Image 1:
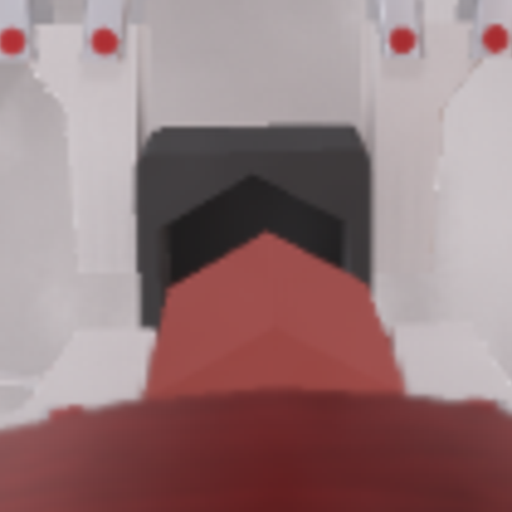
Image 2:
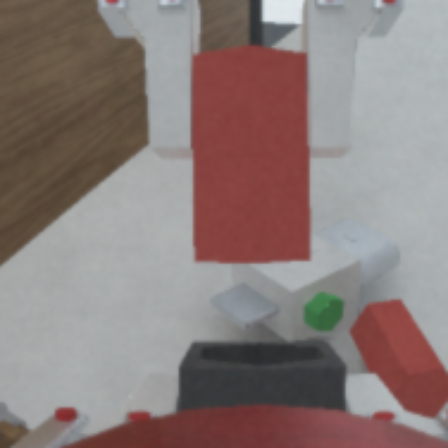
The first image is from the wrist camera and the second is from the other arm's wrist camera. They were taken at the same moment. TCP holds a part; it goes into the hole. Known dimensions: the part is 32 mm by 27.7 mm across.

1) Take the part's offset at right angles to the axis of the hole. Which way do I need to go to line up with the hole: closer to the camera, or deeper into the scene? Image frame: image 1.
Closer to the camera.
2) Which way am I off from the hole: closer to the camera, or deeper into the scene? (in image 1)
Deeper into the scene.
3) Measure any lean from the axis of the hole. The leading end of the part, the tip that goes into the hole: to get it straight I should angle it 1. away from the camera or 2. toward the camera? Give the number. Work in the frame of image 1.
2
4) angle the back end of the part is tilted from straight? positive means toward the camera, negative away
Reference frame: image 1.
+2°
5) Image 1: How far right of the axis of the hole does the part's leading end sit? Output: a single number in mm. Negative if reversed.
2.1
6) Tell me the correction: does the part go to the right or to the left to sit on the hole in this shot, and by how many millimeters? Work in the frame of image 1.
To the left, 2.1 millimeters
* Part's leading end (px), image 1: (269, 342)
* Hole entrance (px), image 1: (255, 280)
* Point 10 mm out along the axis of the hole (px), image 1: (255, 298)
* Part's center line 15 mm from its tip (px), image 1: (271, 373)
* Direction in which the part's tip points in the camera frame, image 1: [0.00, 0.03, 1.00]
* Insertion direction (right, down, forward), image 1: [0.01, 0.00, 1.00]
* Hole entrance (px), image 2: (261, 353)
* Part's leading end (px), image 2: (252, 259)
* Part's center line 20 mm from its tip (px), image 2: (251, 178)
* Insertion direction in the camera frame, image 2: [0.00, 0.99, -0.12]
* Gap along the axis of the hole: 22.9 mm
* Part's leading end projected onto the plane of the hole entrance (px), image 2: (252, 351)
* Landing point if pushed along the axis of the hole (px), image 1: (268, 296)
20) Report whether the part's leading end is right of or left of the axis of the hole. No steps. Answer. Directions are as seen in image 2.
Left
